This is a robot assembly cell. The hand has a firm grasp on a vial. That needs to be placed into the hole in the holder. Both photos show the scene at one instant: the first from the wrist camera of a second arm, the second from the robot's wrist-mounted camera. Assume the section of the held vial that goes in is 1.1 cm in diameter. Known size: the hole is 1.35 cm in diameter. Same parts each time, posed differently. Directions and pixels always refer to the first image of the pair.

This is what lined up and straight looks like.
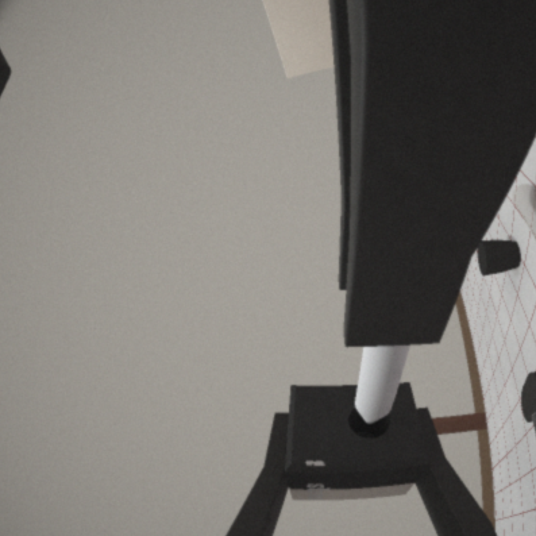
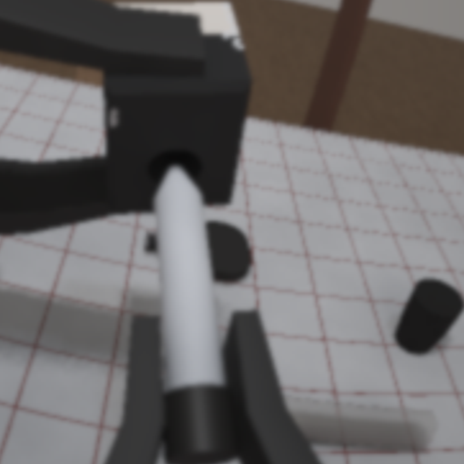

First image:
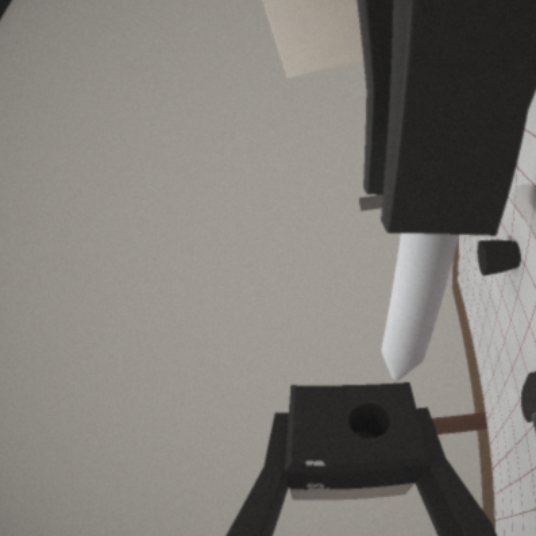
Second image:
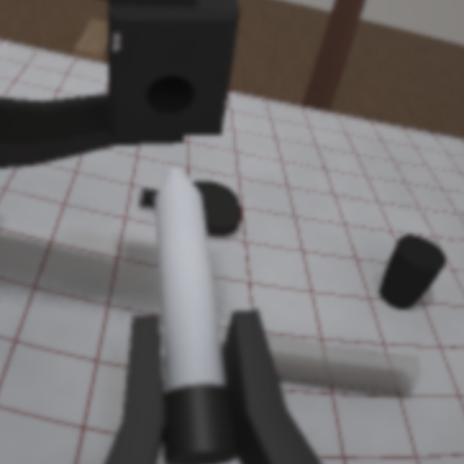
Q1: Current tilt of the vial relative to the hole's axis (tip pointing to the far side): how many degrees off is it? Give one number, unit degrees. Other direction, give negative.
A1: 0
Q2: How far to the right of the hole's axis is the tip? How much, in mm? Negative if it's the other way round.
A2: 4.3
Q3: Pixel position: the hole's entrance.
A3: [369, 420]
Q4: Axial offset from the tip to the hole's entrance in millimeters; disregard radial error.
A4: 23.4 mm

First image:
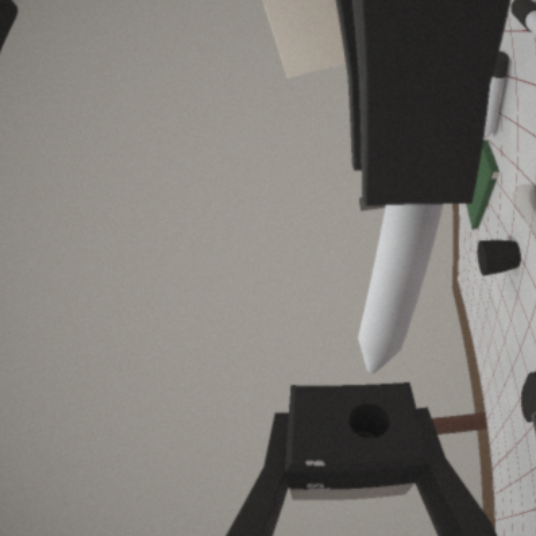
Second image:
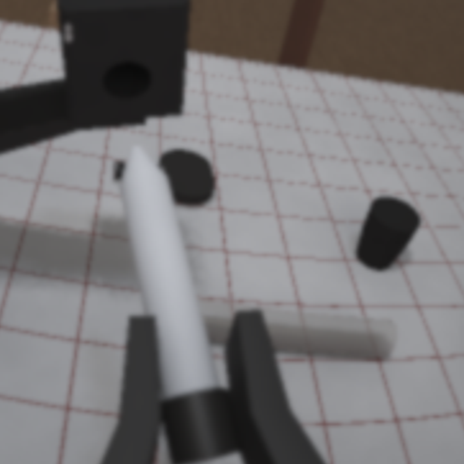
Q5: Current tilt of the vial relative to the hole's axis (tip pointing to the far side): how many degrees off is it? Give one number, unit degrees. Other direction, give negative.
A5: -7
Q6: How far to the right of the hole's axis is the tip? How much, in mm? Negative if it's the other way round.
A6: -2.4
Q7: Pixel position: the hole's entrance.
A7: [369, 420]
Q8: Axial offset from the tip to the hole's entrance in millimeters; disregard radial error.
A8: 26.6 mm

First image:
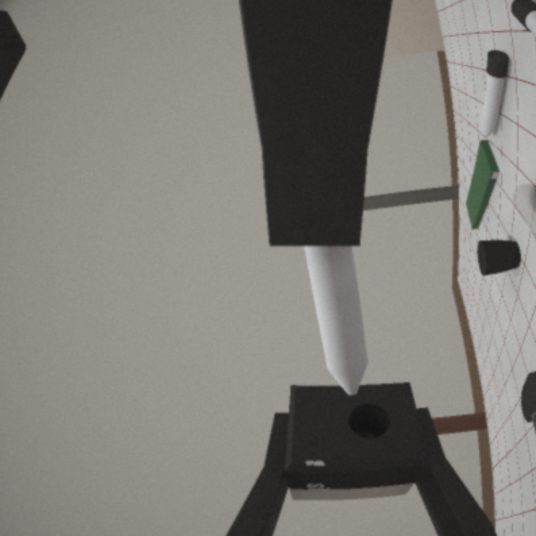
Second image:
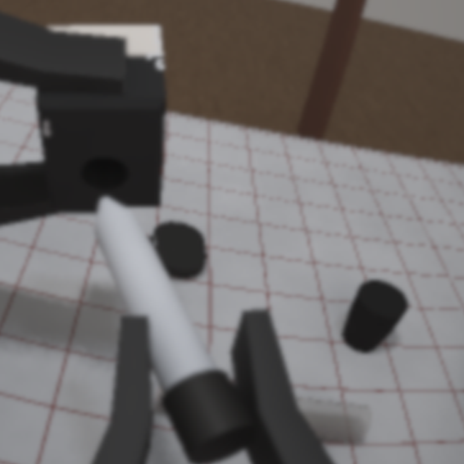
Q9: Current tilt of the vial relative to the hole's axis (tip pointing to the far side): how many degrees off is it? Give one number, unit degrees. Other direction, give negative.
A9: -14
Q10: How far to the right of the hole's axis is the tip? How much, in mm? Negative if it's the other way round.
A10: -6.7
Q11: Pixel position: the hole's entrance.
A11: [369, 420]
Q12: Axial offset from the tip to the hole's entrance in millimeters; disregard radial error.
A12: 15.9 mm

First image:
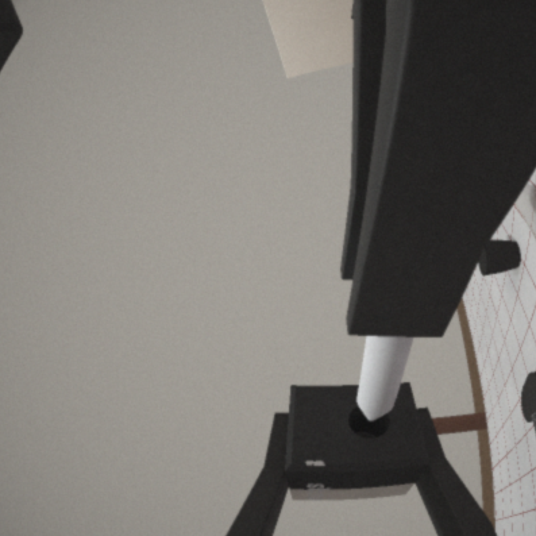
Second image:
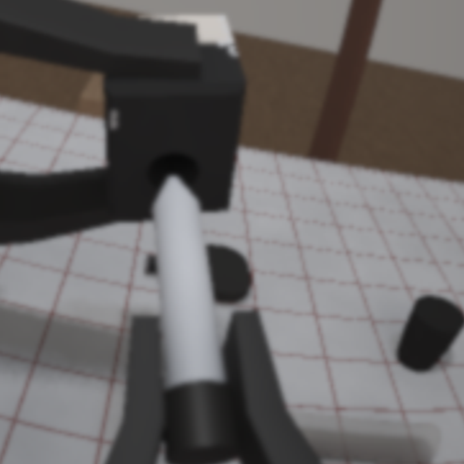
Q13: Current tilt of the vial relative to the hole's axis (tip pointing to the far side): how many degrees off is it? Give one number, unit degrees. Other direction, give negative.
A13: 0
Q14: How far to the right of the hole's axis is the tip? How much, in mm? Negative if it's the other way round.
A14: 0.4
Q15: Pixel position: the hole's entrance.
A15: [369, 420]
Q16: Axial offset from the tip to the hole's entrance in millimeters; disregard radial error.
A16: 2.6 mm

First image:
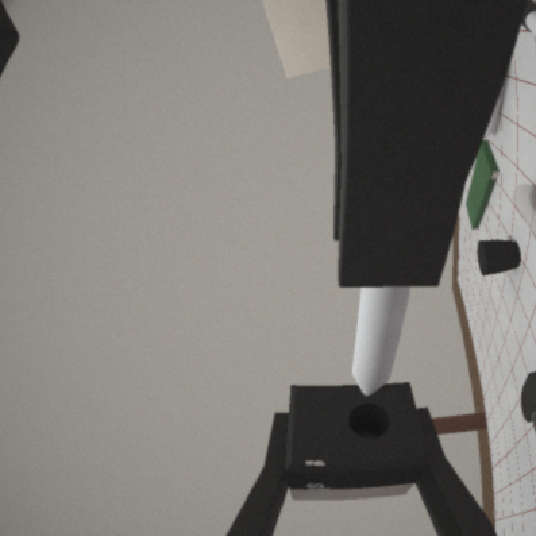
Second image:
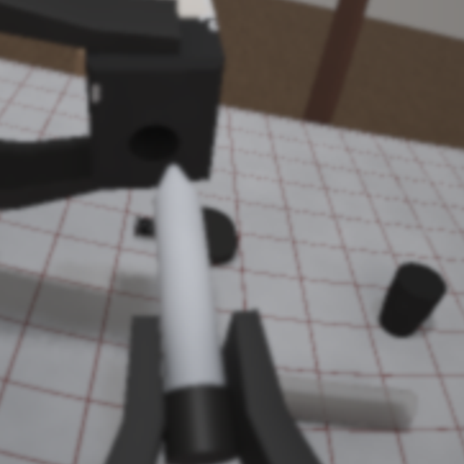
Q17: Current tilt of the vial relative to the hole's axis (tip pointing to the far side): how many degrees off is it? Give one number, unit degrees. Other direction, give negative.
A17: 0
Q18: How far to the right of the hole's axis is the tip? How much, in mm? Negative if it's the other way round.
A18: -2.5
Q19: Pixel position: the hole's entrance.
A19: [369, 420]
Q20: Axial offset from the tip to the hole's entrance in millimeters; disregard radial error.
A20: 10.7 mm
